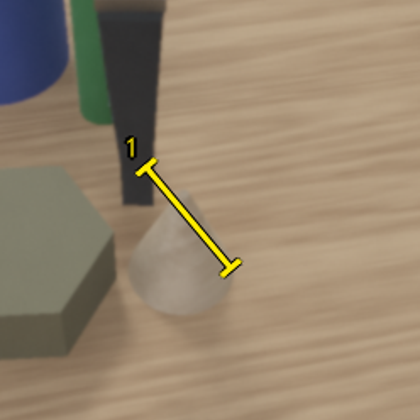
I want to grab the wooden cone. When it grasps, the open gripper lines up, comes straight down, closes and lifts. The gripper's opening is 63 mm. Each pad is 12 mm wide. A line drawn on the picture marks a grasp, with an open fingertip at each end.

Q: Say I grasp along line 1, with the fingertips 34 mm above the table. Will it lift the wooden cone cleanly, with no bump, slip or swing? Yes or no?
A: Yes
